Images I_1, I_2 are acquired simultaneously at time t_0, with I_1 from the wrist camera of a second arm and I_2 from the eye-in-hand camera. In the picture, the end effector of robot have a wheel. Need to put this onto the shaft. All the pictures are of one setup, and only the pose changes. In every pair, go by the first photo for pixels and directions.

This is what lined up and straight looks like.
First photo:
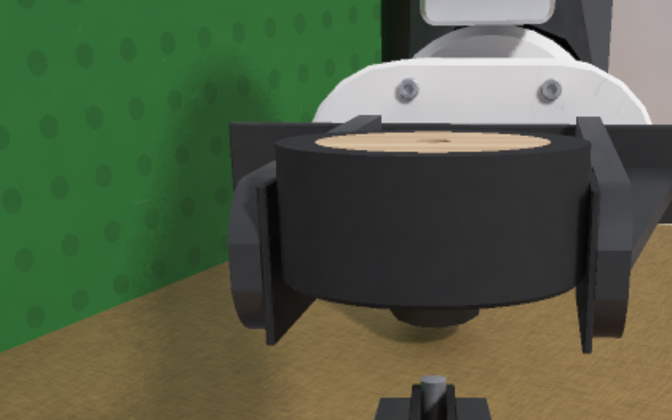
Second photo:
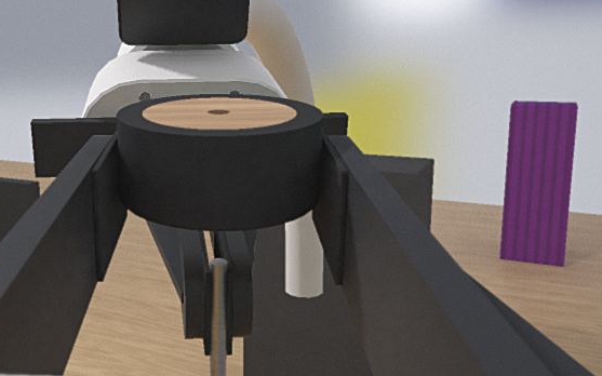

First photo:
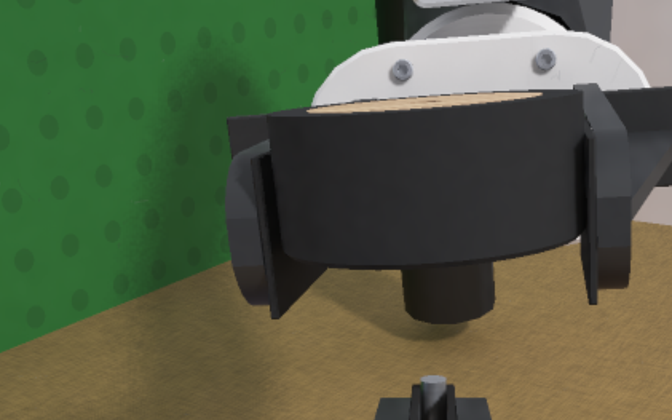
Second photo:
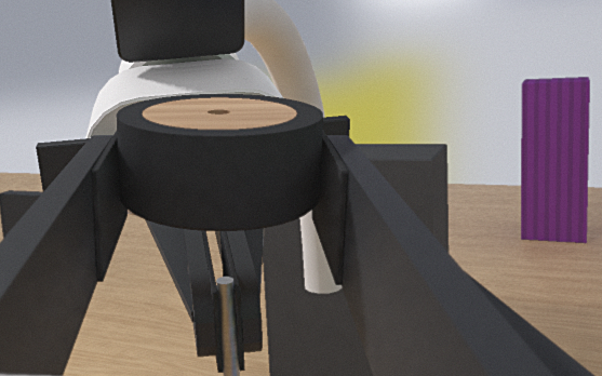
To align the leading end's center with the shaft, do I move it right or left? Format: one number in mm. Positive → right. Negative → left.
-0.1
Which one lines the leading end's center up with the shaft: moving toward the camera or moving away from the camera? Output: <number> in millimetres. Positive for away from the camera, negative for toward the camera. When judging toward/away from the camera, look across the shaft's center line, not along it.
-1.1
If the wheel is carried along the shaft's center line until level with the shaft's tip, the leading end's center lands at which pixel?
(434, 377)

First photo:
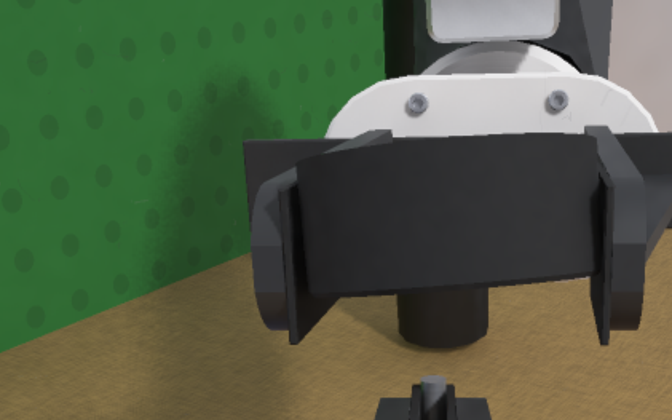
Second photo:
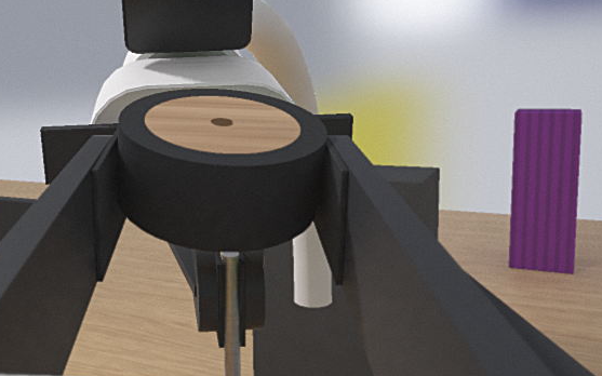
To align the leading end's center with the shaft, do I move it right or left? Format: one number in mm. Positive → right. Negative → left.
-3.3
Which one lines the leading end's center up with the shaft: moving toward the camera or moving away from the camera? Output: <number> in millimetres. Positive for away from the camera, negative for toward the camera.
-2.9
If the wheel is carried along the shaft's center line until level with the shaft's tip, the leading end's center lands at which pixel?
(454, 373)

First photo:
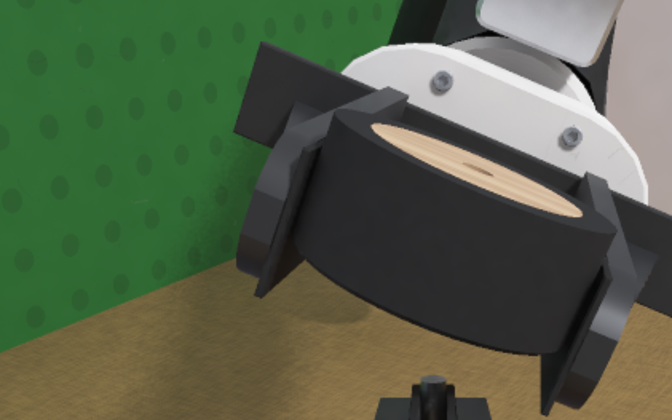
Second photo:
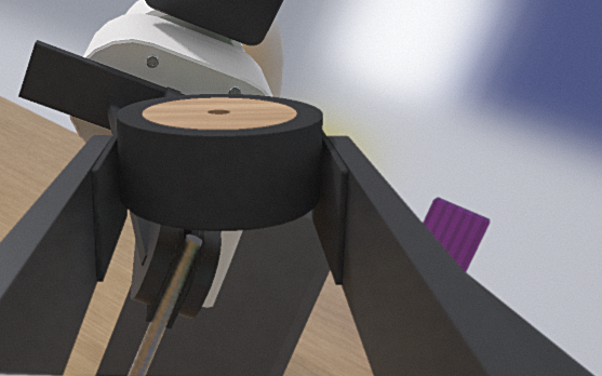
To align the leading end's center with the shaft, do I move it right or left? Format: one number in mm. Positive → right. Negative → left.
0.5
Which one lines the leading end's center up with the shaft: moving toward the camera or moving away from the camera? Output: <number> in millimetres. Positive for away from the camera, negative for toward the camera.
-3.7
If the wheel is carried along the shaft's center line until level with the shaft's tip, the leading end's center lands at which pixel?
(429, 372)

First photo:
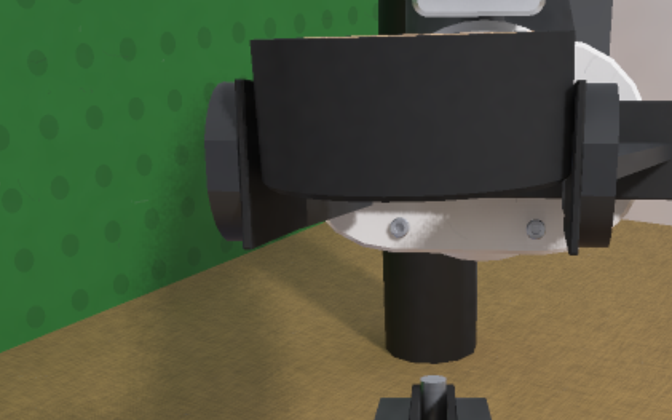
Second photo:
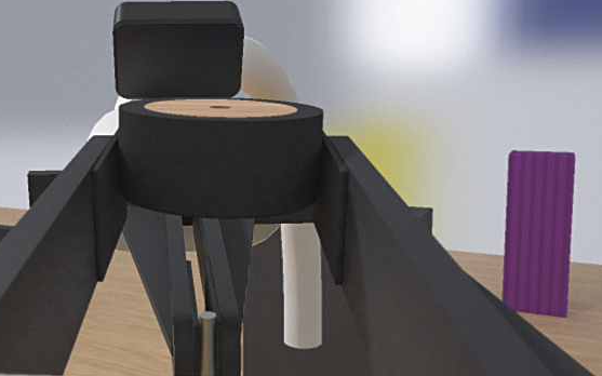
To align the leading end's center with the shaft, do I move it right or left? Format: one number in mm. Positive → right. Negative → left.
2.2
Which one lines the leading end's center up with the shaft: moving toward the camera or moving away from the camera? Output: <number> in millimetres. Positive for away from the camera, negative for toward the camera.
-1.4
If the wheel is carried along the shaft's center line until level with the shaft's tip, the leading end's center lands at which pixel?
(418, 376)
